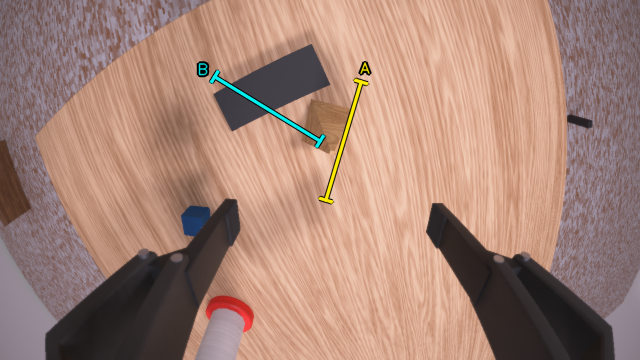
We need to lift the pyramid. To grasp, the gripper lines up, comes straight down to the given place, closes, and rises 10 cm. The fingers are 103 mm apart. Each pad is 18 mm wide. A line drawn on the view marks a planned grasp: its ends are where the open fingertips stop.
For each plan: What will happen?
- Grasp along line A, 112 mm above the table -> It's held firmly, and lifts cleanly.
